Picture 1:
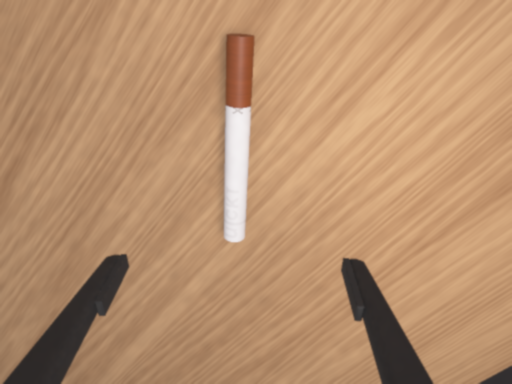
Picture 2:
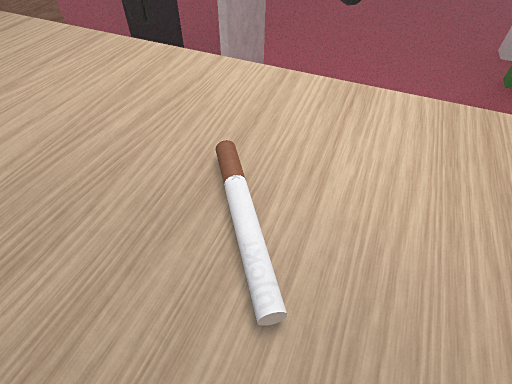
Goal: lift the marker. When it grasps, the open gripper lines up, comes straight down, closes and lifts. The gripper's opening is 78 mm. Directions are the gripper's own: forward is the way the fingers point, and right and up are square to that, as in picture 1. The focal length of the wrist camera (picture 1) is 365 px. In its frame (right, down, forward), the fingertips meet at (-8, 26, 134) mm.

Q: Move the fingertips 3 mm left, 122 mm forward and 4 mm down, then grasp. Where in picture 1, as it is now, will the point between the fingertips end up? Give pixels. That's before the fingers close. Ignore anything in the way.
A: (244, 147)

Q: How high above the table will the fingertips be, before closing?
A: 7 mm

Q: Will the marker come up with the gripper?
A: Yes.
